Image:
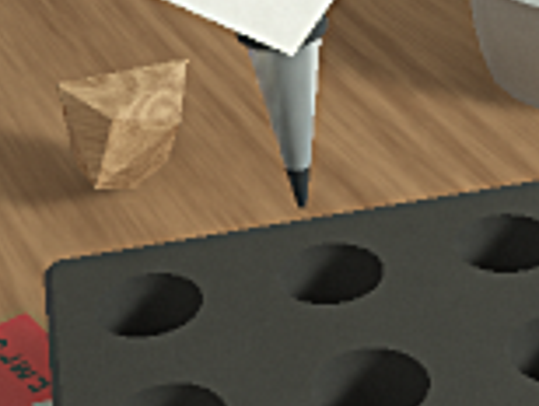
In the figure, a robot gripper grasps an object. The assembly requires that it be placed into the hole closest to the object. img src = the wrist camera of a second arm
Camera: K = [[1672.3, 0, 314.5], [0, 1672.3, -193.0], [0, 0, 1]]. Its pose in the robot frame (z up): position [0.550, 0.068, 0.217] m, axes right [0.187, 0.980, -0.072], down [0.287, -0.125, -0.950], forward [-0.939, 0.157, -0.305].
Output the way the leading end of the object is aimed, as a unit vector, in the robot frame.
[-0.02, 0.03, -1.00]

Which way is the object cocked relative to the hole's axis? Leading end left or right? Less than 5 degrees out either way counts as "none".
none

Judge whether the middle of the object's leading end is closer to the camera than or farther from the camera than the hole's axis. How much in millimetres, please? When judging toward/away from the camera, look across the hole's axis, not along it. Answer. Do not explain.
Closer, 1.5 mm

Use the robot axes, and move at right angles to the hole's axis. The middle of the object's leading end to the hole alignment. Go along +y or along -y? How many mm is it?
+y, 4.1 mm

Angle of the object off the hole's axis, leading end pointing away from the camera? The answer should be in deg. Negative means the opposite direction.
2

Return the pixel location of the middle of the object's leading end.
(302, 206)

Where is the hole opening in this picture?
(330, 272)

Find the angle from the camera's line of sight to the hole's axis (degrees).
57 degrees

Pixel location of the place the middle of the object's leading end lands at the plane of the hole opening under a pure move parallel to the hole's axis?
(308, 279)
